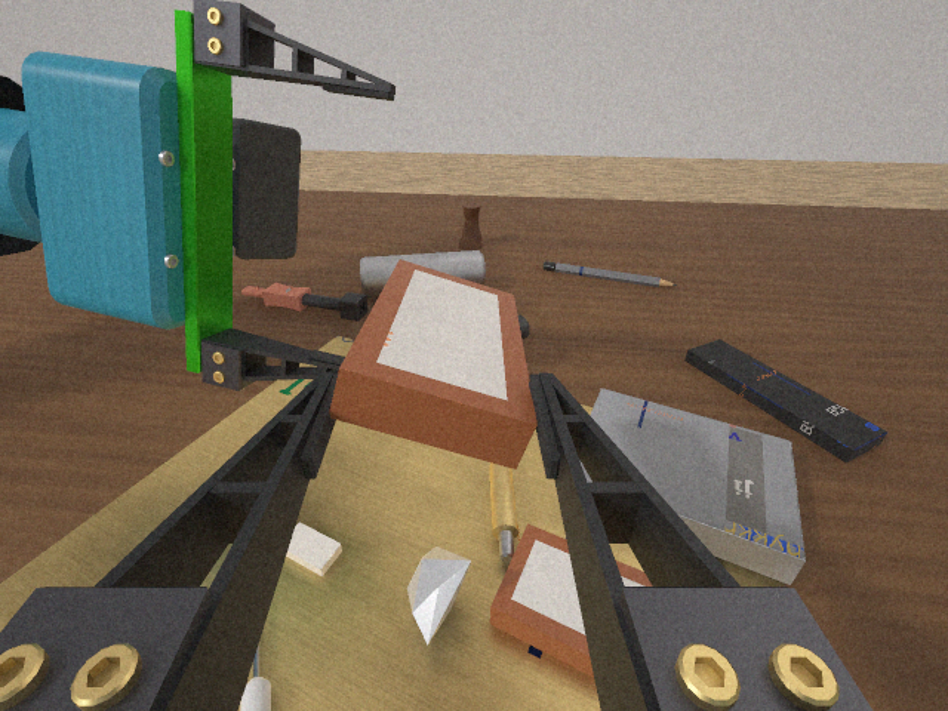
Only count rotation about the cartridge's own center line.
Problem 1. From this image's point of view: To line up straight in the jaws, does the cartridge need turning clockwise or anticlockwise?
Anticlockwise
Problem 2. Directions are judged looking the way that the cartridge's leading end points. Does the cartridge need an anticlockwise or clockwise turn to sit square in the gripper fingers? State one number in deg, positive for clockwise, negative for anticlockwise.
-17
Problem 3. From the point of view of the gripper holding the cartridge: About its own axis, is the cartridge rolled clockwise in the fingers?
Yes
